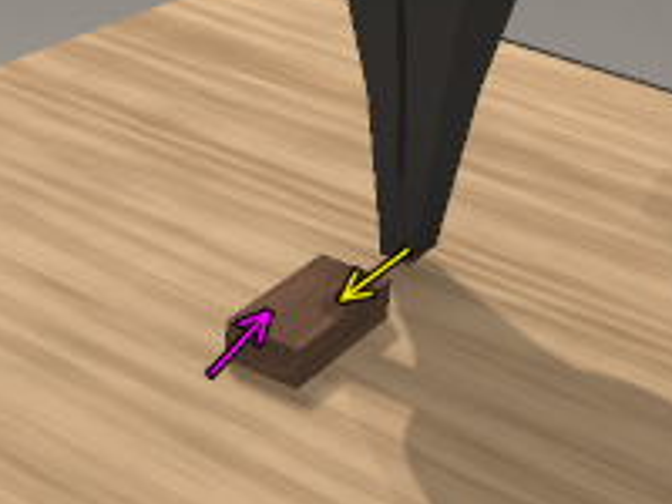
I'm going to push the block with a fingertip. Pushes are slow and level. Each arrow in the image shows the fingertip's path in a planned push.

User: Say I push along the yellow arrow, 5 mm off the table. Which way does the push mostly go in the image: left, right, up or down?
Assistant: left

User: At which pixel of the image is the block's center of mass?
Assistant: (309, 318)

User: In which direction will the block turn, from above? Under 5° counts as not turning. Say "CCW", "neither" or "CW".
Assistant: neither
